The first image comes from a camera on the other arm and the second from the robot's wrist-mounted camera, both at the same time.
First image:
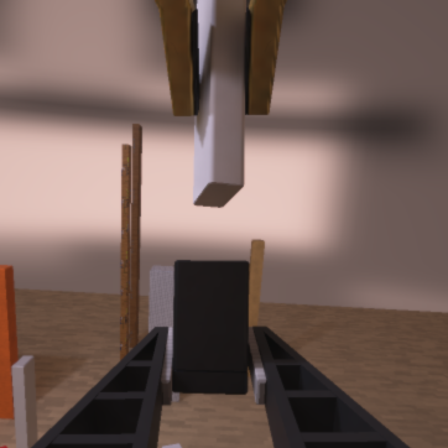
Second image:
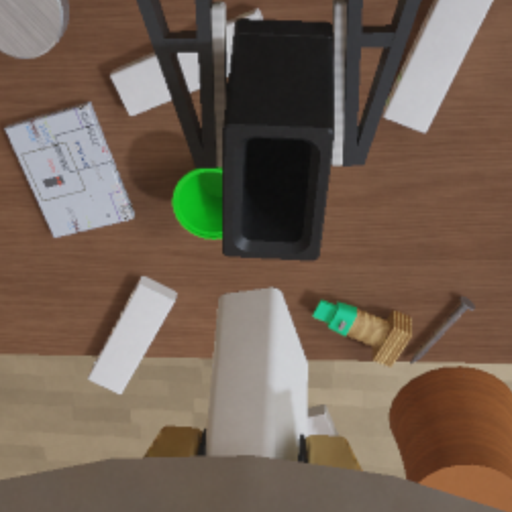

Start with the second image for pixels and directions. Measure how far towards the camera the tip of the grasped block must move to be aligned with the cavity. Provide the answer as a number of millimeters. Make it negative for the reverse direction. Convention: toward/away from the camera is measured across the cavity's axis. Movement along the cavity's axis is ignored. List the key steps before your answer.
The second image: tip at (265, 332), cavity at (274, 199)
The first image: tip at (216, 196), cavity at (213, 267)
Let g be the gap along the axis, d the offset away from the second image's camera, and s the offset to the right in the second image
s ≈ -0.4 mm
In the second image it looks 20.7 mm out along the axis: 0.67 g + 0.74 d = 20.7
In the first image it looks 19.7 mm out along the axis: 0.99 g - 0.11 d = 19.7
Solving: g = 20.9 mm, d = 9.0 mm
=> +9.0

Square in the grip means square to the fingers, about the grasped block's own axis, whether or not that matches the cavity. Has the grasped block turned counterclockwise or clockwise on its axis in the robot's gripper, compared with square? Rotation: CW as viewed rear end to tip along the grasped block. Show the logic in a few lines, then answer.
Across its tip, its midline runs from (235, 336) to (295, 328)
Square in the fingers, that would run from (234, 330) to (296, 334)
So it's rolled about 16° counterclockwise
=> counterclockwise

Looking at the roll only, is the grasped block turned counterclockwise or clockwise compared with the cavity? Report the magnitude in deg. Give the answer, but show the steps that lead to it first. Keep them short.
Across its tip, its midline runs from (235, 336) to (295, 328)
Matched to the cavity, that would run from (234, 330) to (296, 334)
So it's rolled about 16° counterclockwise
=> 16° counterclockwise

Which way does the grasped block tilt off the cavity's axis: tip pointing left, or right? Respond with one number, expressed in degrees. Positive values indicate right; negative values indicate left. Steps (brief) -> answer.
Tip at (265, 332)
20 mm back along its center line: (259, 442)
If it were straight, that would be at (259, 439)
The difference has a component of 0.1 px right
At about 6.99 px/mm, that's 0.1 / 6.99 = 0.0 mm
Its rear end leans asin(0.0 / 20) = 0° that way
=> 0
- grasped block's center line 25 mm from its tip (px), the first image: (218, 110)
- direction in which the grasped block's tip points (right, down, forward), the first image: [-0.02, 1.00, -0.08]
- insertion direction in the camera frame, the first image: [-0.02, 1.00, -0.04]
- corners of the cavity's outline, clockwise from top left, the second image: (243, 143), (312, 146), (301, 249), (240, 245)
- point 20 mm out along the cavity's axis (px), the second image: (269, 289)
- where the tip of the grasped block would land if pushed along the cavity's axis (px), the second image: (270, 239)
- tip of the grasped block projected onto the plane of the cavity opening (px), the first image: (215, 270)

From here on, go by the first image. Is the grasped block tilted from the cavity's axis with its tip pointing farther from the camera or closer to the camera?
closer
